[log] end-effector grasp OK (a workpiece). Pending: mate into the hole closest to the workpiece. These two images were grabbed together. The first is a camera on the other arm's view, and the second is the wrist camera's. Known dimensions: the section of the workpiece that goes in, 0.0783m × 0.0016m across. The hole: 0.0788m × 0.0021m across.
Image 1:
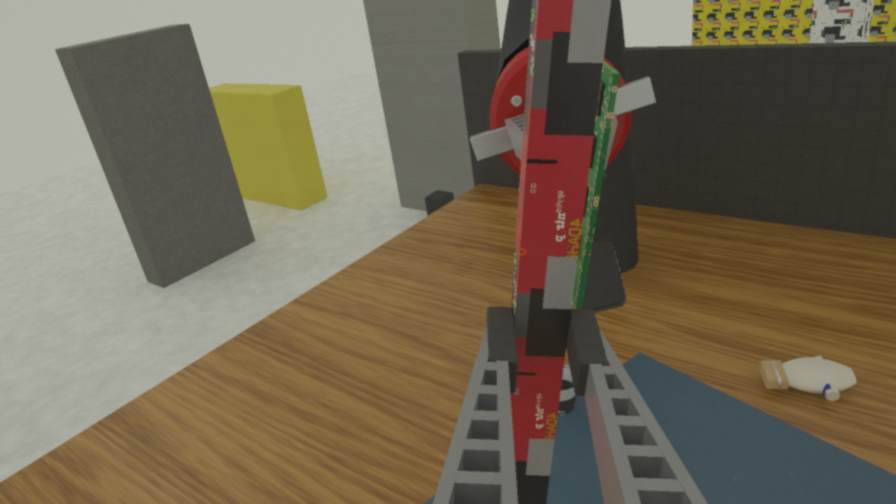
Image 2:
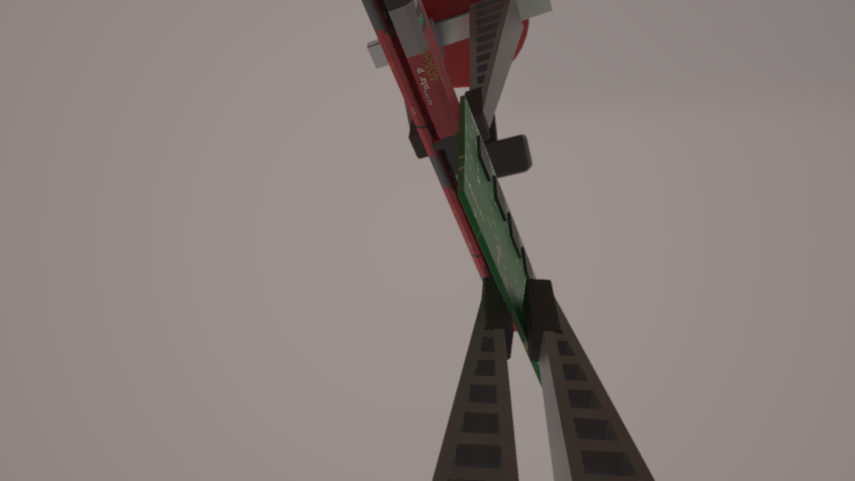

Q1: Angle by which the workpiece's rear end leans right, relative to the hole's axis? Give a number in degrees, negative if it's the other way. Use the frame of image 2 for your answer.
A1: 1
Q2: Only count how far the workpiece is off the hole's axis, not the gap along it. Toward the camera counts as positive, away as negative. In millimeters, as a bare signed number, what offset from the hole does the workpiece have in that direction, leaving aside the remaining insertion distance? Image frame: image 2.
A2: 22
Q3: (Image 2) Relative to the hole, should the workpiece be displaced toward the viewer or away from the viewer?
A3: Away from the viewer
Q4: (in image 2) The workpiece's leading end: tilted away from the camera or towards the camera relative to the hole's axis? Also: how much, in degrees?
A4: Away, 9°
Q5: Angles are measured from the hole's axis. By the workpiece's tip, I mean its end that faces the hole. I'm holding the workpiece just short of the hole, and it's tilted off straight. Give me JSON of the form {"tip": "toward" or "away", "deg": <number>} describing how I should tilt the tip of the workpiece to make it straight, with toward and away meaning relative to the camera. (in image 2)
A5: {"tip": "toward", "deg": 9}
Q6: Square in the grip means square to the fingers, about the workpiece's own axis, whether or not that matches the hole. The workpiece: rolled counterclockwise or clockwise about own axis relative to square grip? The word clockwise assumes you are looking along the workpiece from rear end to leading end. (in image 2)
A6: Counterclockwise
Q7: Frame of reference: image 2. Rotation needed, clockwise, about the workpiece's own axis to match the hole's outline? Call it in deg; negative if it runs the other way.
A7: 3
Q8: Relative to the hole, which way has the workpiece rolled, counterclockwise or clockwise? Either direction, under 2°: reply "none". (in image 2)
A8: Counterclockwise
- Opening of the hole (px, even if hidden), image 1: (540, 172)
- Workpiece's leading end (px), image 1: (591, 226)
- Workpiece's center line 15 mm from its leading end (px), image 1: (586, 208)
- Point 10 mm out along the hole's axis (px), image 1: (537, 156)
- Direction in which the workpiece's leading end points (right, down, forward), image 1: [-0.11, 0.37, -0.92]
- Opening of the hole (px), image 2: (475, 237)
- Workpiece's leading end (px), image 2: (504, 201)
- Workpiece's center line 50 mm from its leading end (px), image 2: (514, 290)
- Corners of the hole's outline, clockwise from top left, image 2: (438, 154), (444, 152), (506, 304), (501, 305)
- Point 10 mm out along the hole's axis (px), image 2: (475, 255)
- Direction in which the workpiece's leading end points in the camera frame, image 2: [0.05, -0.53, 0.85]
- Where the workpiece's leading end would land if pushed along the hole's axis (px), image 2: (503, 189)
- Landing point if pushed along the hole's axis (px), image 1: (596, 239)
